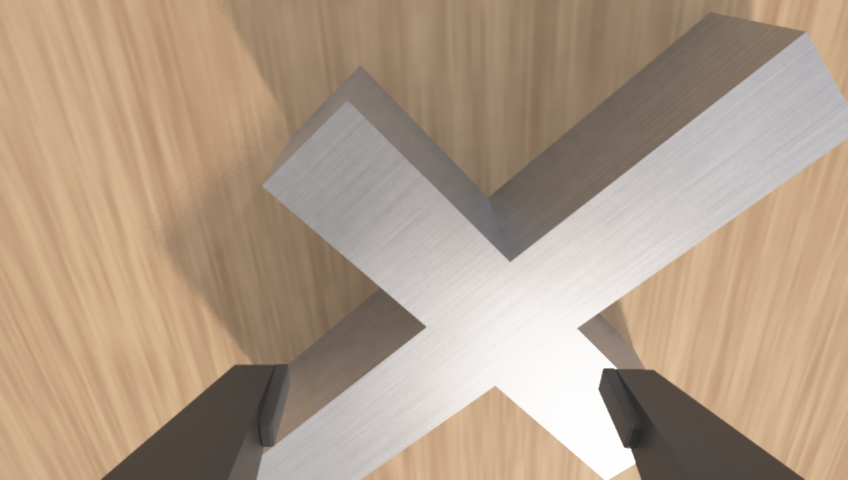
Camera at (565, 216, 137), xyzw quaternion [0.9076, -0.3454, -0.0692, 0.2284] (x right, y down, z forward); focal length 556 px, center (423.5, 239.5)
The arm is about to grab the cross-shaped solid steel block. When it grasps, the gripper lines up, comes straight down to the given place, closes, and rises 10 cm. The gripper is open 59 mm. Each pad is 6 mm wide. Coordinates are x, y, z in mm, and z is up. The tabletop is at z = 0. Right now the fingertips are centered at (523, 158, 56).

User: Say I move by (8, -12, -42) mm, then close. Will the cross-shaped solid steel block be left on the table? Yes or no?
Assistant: No

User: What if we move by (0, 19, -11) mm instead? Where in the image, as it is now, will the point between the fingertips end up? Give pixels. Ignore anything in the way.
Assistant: (379, 280)

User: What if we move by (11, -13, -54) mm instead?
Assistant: (493, 249)
